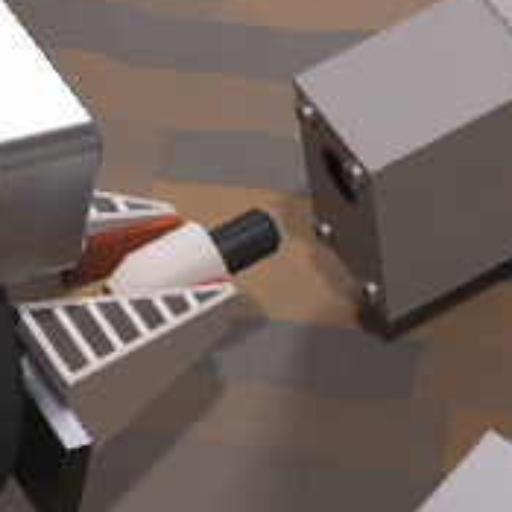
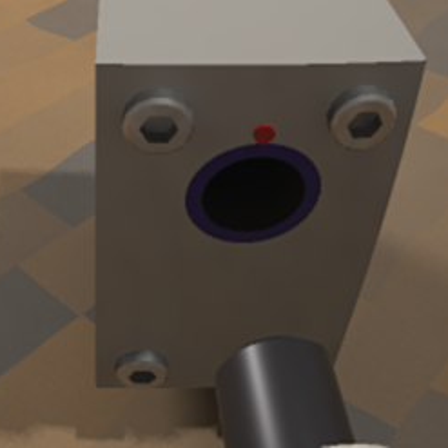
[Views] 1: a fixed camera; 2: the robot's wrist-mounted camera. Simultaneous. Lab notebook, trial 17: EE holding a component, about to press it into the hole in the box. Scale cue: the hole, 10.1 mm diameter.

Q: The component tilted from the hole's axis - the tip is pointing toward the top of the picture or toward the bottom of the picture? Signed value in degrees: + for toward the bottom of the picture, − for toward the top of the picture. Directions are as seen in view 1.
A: 0
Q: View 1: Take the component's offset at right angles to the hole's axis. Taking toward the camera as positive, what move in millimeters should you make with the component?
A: 4 mm
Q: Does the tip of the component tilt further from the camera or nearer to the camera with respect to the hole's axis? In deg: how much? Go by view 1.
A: 2 deg further
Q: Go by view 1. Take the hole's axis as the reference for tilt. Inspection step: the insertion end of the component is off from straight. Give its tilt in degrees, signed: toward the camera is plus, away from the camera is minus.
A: -2°
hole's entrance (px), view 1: (338, 175)
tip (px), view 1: (271, 226)
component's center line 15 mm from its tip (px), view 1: (206, 261)
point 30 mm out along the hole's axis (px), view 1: (207, 243)
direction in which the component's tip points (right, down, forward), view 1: [0.85, -0.46, 0.26]
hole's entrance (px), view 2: (253, 196)
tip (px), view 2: (270, 359)
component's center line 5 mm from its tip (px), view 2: (280, 406)
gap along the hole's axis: 16 mm
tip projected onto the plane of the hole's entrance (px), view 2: (247, 231)
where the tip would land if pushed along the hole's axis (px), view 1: (340, 190)
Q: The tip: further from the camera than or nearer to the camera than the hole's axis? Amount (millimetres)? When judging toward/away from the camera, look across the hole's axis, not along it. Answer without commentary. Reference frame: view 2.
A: 5 mm further
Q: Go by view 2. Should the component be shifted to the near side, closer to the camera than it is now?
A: Yes
